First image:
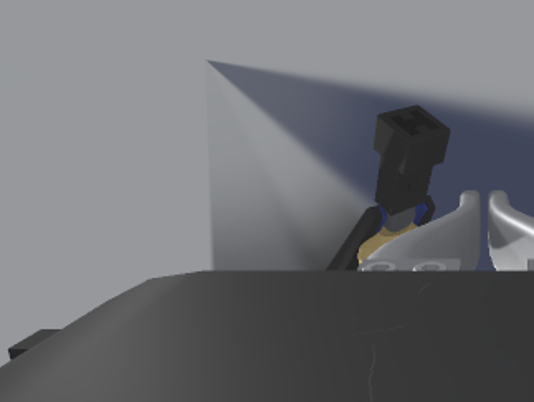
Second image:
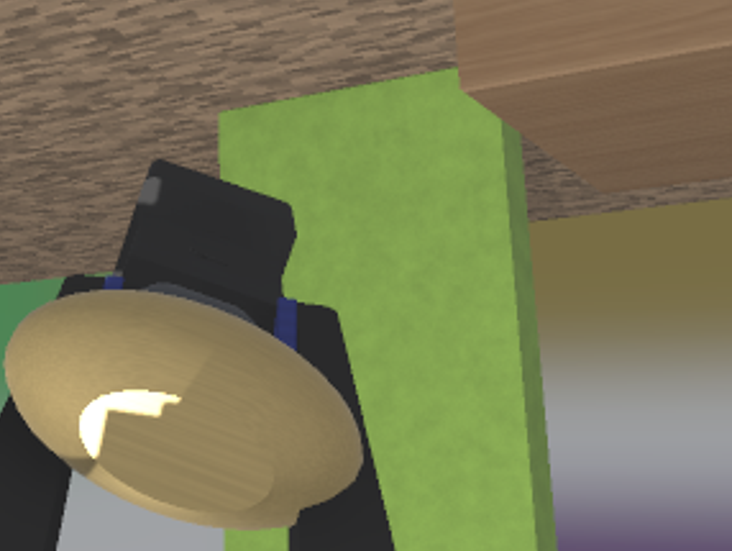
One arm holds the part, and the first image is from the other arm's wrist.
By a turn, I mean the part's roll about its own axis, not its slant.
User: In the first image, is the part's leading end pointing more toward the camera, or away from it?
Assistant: toward
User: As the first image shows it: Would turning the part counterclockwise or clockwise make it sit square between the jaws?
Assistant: clockwise
